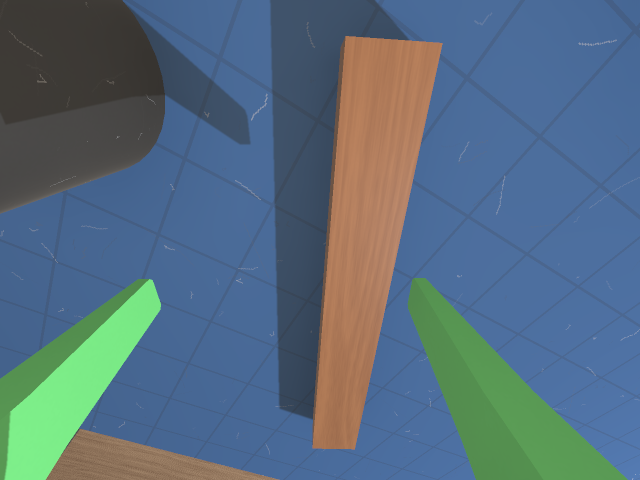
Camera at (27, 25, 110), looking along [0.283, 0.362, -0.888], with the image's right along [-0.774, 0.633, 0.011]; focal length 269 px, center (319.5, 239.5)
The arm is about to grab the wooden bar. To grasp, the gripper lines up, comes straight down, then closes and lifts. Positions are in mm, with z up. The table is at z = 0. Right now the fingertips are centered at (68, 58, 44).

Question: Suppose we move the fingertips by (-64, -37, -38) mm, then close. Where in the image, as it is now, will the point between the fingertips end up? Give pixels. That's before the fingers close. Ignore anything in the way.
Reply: (367, 37)

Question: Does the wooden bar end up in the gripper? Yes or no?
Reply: Yes
